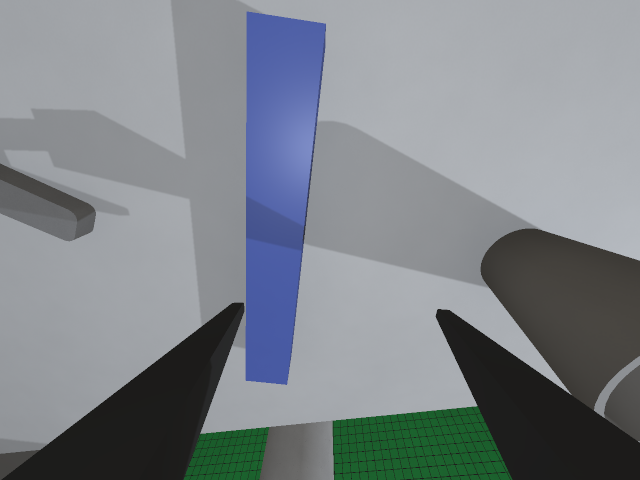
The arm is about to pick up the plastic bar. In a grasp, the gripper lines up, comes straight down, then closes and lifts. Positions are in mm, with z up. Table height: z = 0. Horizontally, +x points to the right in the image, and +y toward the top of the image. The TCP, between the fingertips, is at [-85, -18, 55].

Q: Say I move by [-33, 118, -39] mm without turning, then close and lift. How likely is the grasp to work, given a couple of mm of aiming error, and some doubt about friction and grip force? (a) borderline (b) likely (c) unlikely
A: a

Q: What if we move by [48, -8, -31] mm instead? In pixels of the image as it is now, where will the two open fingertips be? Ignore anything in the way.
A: [340, 283] and [493, 288]

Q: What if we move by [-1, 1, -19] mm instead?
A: [252, 281] and [419, 286]

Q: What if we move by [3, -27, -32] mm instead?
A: [268, 307] and [411, 312]

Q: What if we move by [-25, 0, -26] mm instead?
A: [214, 276] and [374, 281]

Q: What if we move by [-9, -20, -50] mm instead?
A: [256, 282] and [387, 286]

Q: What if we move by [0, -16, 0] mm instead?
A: [248, 331] and [430, 337]

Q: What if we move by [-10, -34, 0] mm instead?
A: [233, 356] and [404, 362]
